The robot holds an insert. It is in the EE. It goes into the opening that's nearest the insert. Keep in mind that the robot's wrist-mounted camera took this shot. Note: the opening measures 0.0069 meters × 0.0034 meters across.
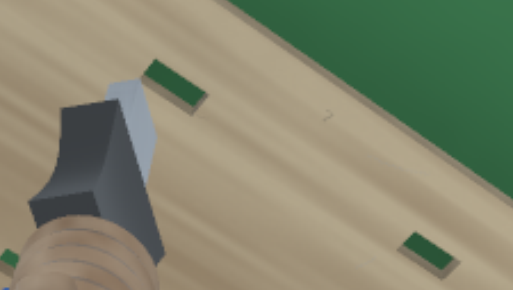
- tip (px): x=133, y=109
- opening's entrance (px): x=173, y=87
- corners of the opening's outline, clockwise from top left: x=155, y=58, x=209, y=94, x=191, y=116, x=137, y=80
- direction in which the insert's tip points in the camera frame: [-0.01, -0.58, 0.82]
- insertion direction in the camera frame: [0.01, -0.62, 0.79]
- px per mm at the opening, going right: 9.6
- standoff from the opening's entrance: 7 mm
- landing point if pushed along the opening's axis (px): x=142, y=75
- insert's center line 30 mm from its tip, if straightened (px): x=88, y=284

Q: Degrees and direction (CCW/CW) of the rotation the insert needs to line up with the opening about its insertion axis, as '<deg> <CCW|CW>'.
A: 42 CCW

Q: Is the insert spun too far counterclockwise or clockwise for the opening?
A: Clockwise

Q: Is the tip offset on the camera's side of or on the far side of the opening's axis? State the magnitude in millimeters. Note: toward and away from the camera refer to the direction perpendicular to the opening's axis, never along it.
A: camera's side, 1 mm

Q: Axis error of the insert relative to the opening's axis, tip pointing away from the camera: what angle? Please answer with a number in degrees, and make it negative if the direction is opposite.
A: 3

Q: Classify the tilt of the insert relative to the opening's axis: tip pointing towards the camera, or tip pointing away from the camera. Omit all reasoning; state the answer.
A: away
